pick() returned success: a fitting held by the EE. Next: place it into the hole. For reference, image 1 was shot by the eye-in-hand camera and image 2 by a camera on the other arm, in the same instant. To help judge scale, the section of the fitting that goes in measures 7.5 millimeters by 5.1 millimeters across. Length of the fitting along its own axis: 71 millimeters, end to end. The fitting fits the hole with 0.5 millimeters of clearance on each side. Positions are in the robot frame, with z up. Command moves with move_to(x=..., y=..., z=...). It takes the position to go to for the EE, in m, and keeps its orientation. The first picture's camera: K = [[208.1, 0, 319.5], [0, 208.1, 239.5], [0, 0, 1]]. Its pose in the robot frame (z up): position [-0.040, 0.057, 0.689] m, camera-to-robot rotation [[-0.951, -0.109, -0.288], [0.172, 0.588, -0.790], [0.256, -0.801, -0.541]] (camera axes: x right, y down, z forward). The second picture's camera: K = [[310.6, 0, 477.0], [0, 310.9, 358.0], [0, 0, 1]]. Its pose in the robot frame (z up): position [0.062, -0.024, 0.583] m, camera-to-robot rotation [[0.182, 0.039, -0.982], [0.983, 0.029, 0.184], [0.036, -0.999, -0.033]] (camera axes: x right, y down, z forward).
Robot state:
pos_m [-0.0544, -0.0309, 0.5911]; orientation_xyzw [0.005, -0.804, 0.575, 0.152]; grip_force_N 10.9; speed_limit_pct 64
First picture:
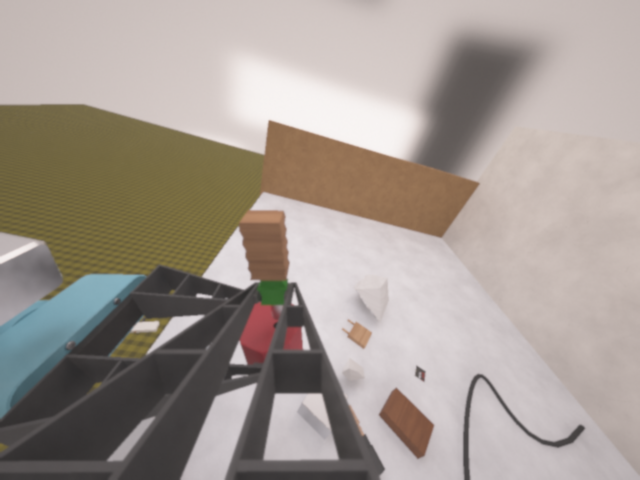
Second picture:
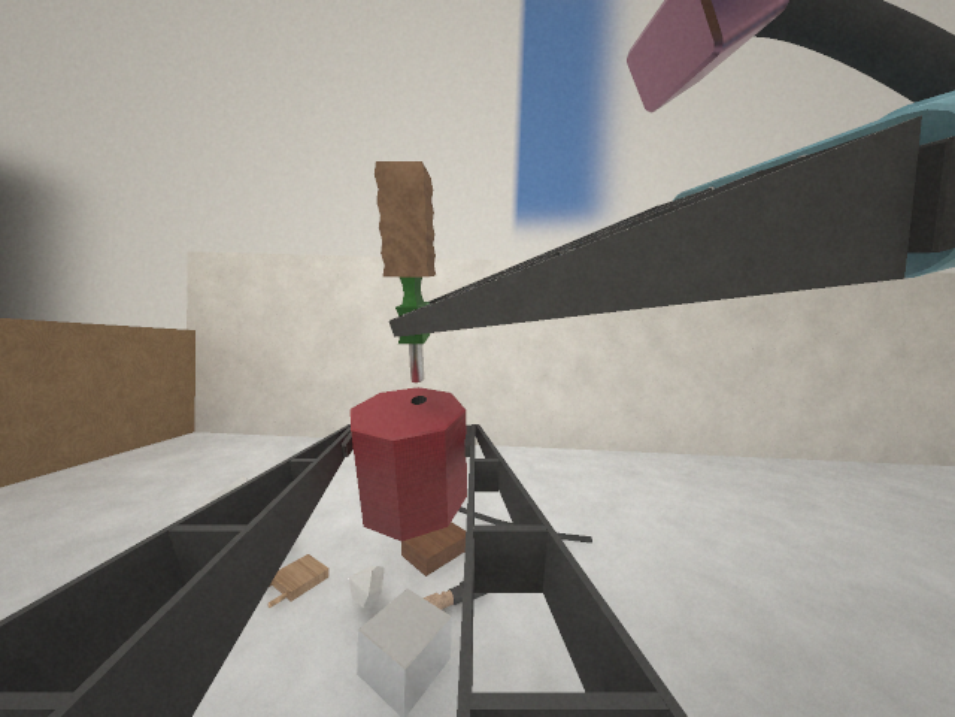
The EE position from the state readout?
[-0.0544, -0.0309, 0.5911]
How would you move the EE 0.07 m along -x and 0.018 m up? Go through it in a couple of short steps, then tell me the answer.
Now at [-0.0544, -0.0309, 0.5911]
Move by [-0.0700, 0.0000, 0.0180]
x: -0.0544 - 0.0700 = -0.1244
y: -0.0309 + 0.0000 = -0.0309
z: 0.5911 + 0.0180 = 0.6091
Answer: move_to(x=-0.1244, y=-0.0309, z=0.6091)
